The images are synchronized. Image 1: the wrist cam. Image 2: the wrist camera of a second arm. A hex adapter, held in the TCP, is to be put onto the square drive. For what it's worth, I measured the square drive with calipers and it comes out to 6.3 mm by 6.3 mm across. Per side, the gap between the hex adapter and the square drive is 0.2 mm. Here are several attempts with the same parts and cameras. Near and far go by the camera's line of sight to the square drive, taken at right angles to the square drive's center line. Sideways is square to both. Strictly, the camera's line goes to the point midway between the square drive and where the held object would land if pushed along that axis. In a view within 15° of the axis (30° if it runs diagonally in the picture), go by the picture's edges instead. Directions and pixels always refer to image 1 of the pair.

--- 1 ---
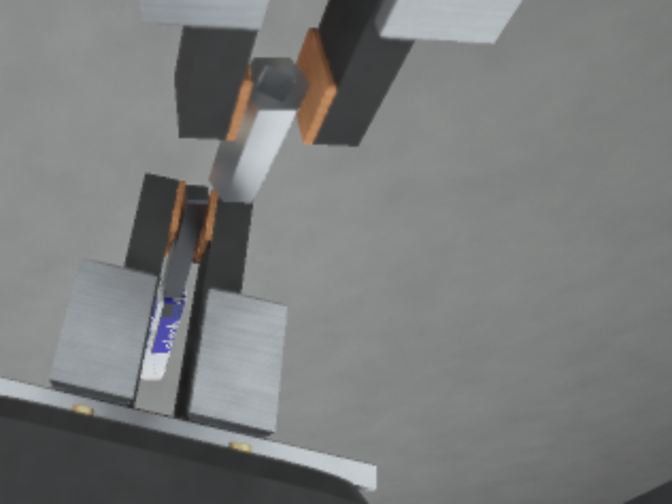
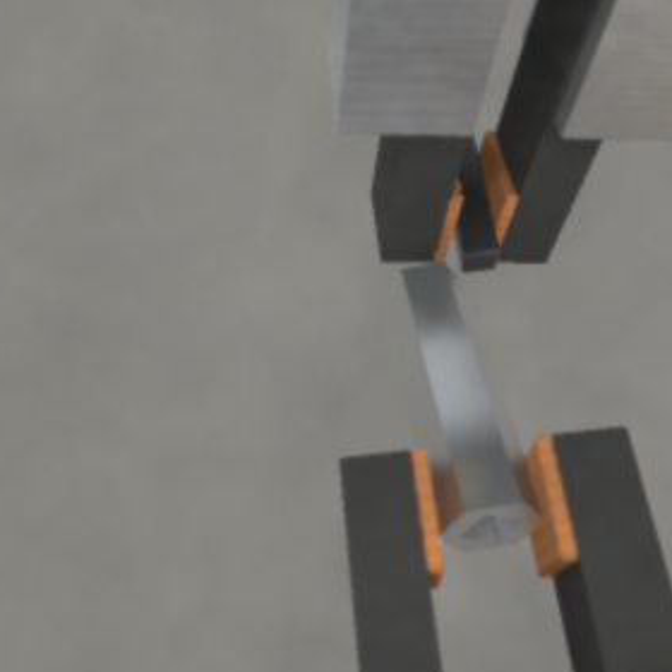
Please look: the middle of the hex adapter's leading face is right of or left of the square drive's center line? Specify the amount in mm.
Right, 8.8 mm
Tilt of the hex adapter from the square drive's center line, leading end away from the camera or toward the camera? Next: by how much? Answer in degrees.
Away, 15°
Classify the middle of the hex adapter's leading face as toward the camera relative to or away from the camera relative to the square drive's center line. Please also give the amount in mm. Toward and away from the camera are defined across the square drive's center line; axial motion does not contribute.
Away, 6.2 mm
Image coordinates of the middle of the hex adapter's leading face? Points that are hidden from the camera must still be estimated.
(235, 180)
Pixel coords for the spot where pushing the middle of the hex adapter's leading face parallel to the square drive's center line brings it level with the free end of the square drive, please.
(234, 185)

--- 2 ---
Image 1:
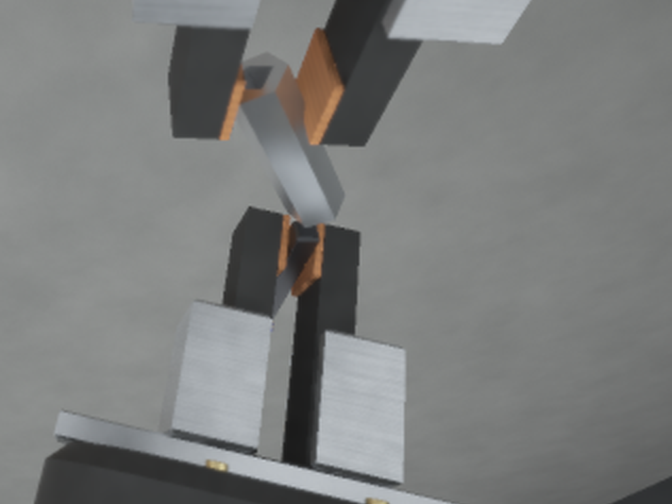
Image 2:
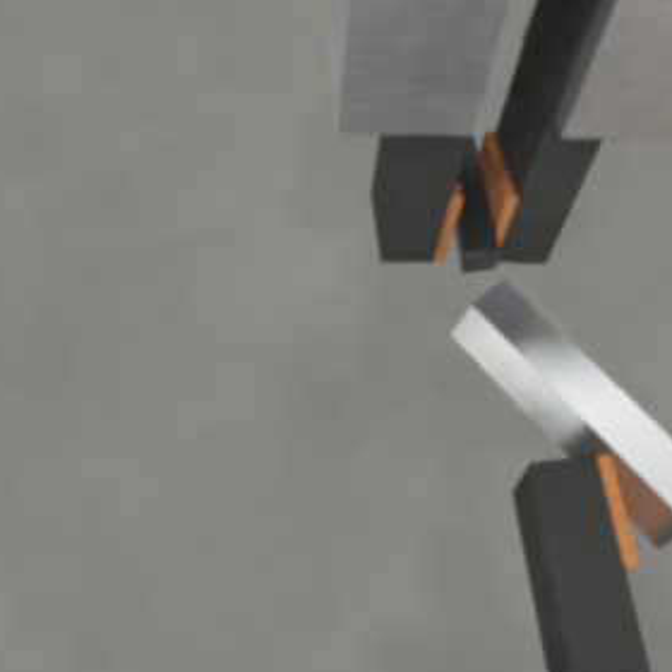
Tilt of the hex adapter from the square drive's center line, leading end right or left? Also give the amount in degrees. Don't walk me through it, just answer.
Right, 30°
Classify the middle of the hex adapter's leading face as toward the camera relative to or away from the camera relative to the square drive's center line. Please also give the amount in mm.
Away, 3.0 mm
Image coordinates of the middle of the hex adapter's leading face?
(316, 204)
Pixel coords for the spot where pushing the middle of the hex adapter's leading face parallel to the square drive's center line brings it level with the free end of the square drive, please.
(308, 219)

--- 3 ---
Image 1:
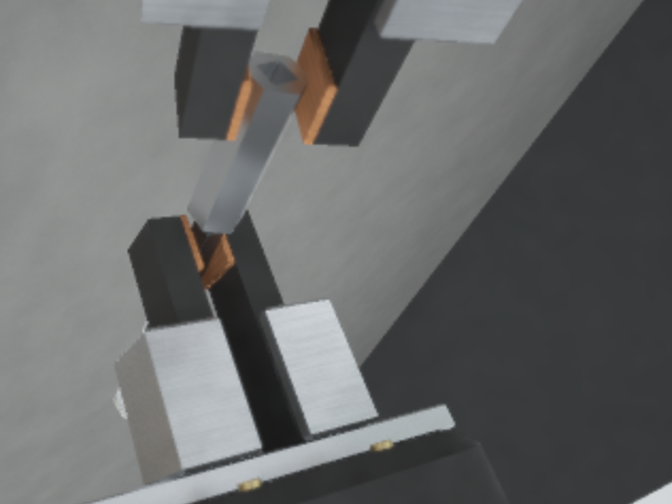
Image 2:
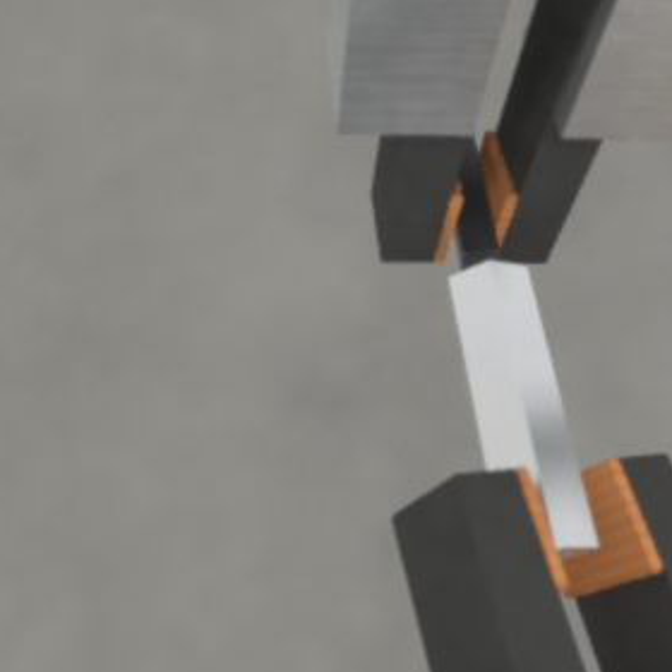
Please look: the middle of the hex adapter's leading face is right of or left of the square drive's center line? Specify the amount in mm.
Left, 0.2 mm
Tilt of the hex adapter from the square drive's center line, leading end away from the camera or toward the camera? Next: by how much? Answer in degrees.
0°
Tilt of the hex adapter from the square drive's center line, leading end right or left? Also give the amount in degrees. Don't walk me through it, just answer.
0°
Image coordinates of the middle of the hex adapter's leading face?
(214, 213)
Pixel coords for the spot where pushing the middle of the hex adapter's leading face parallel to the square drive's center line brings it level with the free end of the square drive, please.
(210, 222)

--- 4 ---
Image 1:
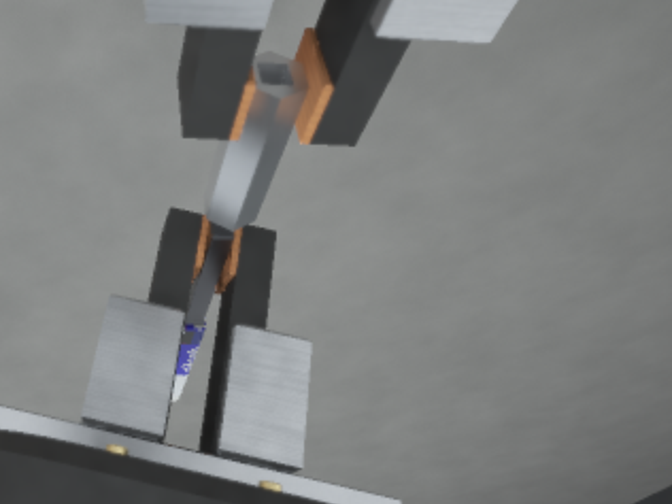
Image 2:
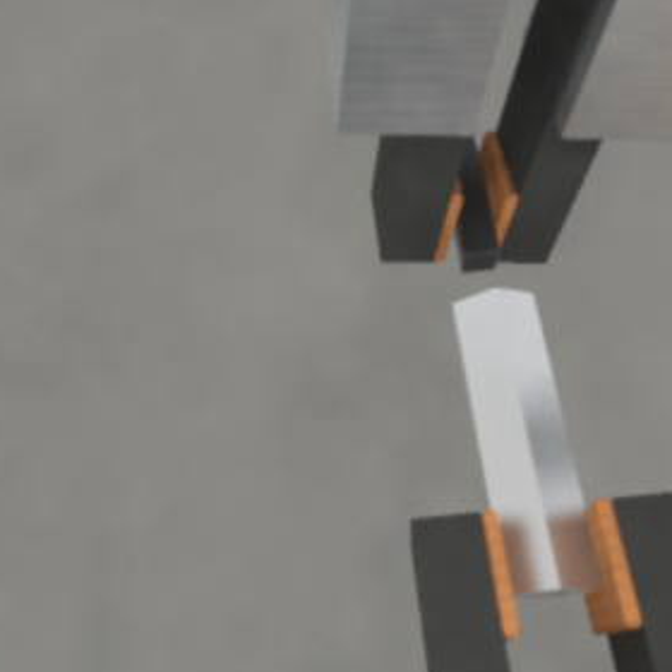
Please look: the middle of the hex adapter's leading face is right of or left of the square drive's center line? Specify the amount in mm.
0.0 mm
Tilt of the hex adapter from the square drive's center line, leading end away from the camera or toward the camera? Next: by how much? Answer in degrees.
0°
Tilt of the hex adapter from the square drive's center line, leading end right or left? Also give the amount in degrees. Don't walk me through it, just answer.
0°
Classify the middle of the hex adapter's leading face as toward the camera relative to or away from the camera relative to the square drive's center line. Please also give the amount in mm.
0.0 mm
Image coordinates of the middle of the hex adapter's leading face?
(229, 209)
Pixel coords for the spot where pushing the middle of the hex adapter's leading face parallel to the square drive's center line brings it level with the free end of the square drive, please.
(222, 228)
